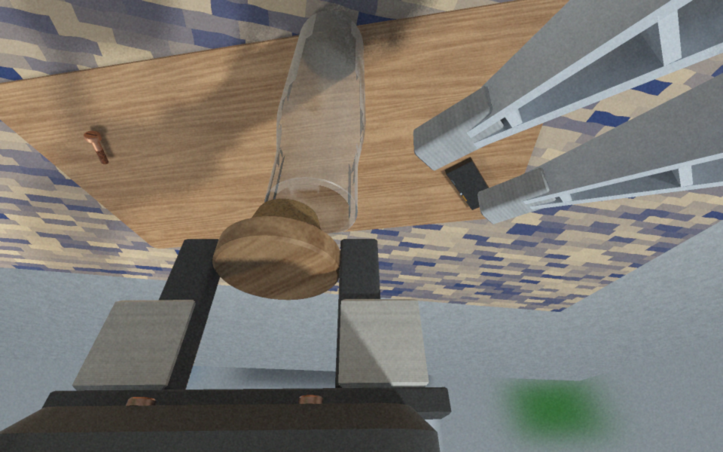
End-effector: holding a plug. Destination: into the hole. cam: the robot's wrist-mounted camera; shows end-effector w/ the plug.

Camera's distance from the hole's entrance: 12.2 cm
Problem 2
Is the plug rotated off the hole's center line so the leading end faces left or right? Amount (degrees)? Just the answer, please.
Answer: 0.0°
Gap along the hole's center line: 4 mm
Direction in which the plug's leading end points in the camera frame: [-0.01, -0.78, 0.62]
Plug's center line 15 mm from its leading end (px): (282, 252)
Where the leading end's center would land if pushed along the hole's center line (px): (289, 212)
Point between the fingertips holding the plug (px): (283, 245)
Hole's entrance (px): (311, 212)
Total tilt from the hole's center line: 0.0°
